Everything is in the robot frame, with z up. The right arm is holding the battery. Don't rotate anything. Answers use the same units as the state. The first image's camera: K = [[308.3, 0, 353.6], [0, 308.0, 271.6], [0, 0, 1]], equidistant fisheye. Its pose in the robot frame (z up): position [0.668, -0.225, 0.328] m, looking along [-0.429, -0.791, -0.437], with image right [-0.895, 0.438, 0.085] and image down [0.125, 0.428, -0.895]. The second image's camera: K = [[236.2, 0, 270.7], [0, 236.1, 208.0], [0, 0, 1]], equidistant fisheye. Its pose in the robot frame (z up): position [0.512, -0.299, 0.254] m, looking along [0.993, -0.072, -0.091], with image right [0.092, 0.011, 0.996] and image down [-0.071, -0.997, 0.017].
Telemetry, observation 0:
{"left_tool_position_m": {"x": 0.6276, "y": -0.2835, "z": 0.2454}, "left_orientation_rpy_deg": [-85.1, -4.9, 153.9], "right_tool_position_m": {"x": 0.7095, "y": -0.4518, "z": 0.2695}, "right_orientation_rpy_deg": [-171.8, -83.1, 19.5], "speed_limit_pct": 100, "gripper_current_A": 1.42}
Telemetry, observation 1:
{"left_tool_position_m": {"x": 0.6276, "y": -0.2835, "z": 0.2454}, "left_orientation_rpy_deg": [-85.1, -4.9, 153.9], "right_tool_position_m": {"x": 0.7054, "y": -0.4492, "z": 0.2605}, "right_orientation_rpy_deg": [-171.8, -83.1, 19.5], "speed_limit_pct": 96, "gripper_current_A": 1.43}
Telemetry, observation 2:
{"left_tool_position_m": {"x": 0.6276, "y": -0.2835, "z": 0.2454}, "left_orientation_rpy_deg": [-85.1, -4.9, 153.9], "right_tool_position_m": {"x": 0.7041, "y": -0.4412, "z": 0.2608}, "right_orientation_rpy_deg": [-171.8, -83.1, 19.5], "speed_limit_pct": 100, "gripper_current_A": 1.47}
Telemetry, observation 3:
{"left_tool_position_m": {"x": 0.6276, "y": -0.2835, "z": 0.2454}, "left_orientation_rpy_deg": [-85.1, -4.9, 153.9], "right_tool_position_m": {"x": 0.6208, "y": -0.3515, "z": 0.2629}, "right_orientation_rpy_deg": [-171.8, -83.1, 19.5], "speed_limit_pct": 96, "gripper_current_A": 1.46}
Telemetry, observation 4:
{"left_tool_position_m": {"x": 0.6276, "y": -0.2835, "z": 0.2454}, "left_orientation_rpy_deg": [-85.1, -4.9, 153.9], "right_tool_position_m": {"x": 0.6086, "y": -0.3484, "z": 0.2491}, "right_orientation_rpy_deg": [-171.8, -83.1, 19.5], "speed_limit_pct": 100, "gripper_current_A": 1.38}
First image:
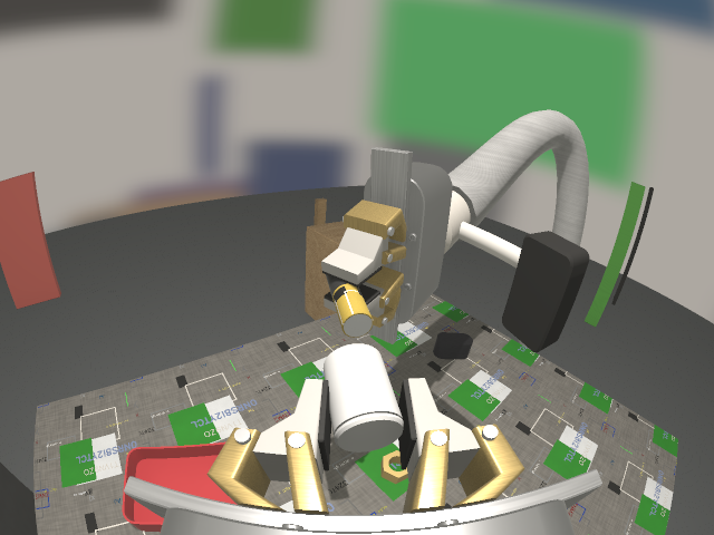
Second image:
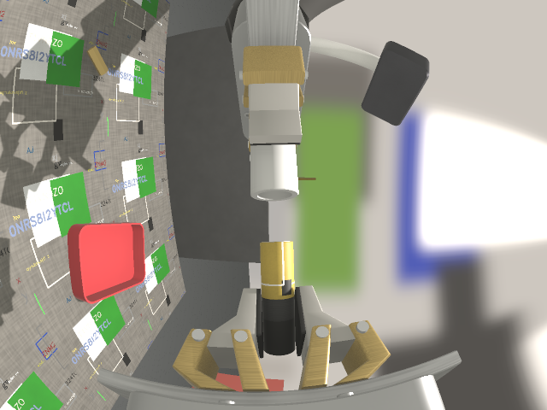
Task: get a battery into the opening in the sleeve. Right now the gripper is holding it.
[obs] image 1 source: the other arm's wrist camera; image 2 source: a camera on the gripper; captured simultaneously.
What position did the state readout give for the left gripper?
{"x": 0.6276, "y": -0.2835, "z": 0.2454}

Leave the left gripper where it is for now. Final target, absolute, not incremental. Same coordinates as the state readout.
{"x": 0.6276, "y": -0.2835, "z": 0.2454}

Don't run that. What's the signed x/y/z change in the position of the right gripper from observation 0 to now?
{"x": -0.1009, "y": 0.1034, "z": -0.0204}
